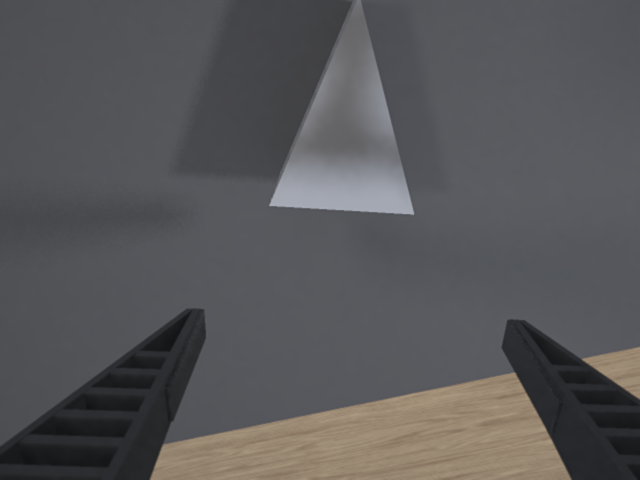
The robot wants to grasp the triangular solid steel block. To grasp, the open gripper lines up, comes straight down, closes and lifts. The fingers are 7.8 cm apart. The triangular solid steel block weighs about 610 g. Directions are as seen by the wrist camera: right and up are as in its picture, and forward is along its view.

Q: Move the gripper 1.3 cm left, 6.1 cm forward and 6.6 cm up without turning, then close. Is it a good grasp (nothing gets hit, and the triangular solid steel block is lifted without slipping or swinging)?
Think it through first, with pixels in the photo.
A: Open fingertips: [208, 123] and [411, 131]
Their height above the table: 1.9 cm
Way in: clear.
The fingers overlap it by 2.3 cm from their tips.
Width at the pads: 3.6 cm
Once gripped, the pads press on it about 20° from head-on.
Weight: about 610 g
Center of mass: [344, 134], 0.2 cm horizontally from the middle of where it's gripped
The pads can hold that.
Answer: Yes

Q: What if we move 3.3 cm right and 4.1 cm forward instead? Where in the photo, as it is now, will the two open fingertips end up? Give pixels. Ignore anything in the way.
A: [329, 303] and [556, 311]

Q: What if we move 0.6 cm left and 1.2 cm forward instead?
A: [194, 317] and [467, 326]
